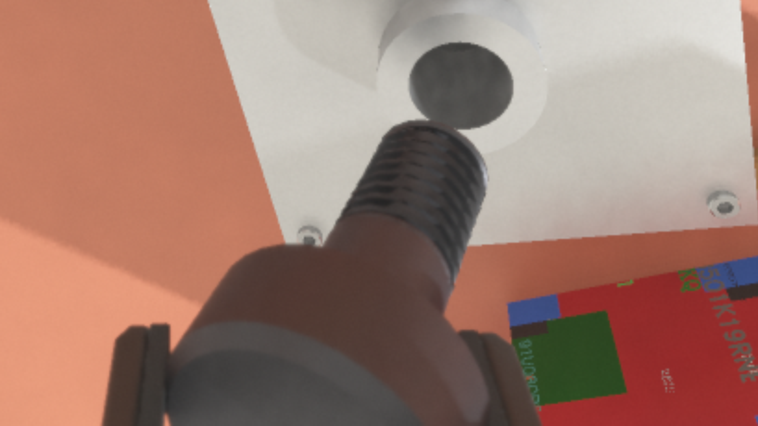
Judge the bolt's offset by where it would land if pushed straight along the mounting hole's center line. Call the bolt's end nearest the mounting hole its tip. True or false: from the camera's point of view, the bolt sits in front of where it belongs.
True

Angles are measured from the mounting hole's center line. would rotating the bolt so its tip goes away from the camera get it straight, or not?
no

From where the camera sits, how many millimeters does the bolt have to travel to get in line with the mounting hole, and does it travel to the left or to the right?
5 mm, to the right

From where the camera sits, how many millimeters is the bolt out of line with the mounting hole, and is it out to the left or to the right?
5 mm, to the left

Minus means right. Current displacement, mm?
5 mm

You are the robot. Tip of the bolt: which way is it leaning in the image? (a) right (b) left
a

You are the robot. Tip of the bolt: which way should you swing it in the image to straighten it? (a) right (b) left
b

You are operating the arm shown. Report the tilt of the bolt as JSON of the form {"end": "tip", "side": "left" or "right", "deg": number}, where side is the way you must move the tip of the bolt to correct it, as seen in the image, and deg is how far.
{"end": "tip", "side": "left", "deg": 15}
